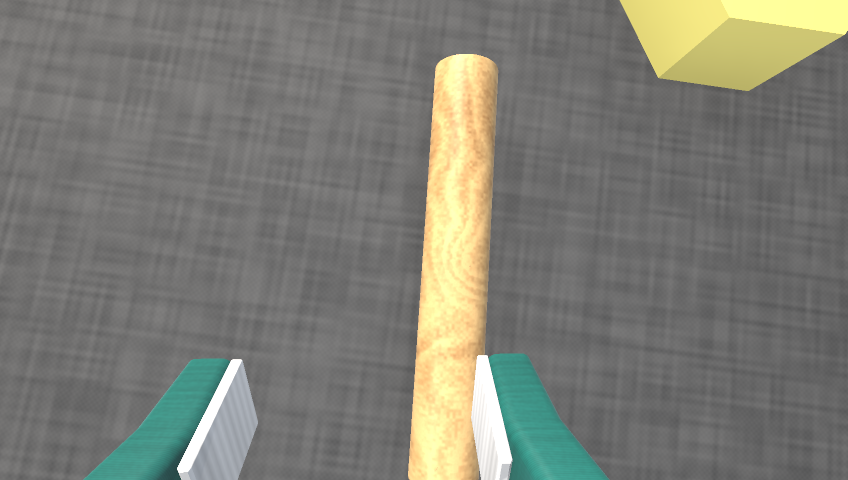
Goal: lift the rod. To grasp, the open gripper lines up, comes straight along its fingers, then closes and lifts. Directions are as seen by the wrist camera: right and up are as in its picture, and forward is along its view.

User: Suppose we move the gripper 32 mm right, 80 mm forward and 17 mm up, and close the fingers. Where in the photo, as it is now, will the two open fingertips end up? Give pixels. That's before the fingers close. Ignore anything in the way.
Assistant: [406, 282] and [526, 280]

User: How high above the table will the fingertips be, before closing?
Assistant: 9 mm

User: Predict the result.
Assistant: It's held firmly, and lifts cleanly.

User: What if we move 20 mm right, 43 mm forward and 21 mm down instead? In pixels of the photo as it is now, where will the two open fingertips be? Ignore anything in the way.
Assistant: [365, 409] and [517, 405]

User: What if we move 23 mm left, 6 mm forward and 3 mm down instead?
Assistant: [162, 396] and [374, 392]

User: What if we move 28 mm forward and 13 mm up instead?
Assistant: [291, 311] and [462, 308]

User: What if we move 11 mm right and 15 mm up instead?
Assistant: [300, 324] and [521, 321]

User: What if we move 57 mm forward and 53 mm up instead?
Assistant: [316, 187] and [455, 187]

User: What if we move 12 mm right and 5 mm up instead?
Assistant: [305, 367] and [526, 363]

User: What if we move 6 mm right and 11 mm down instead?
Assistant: [277, 441] and [498, 435]
